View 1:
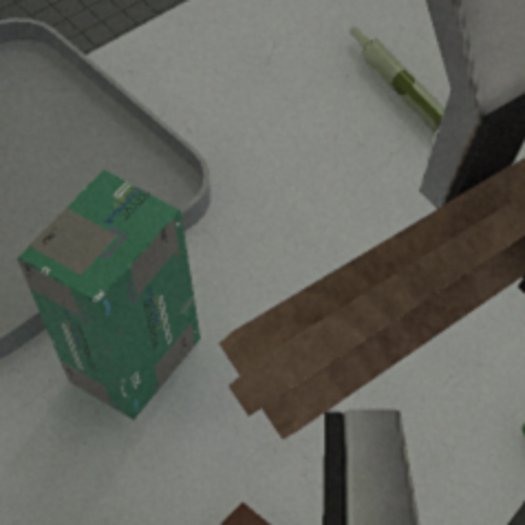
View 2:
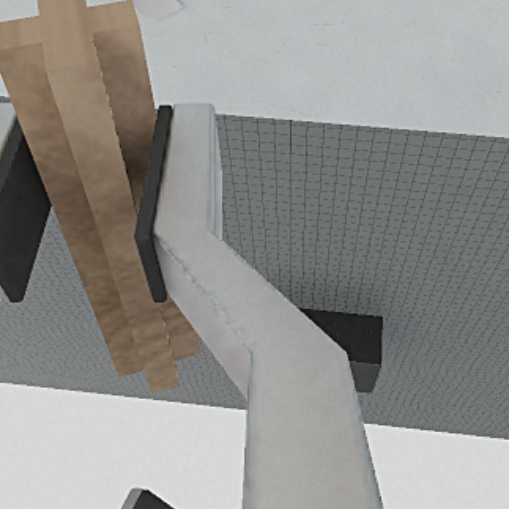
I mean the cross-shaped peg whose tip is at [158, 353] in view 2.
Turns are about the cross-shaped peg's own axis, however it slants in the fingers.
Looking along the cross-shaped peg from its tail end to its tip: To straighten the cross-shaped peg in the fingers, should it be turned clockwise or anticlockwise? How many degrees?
Clockwise, 19°

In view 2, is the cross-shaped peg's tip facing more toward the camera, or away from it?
Away

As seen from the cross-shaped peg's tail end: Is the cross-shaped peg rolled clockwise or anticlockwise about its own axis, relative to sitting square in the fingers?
Anticlockwise
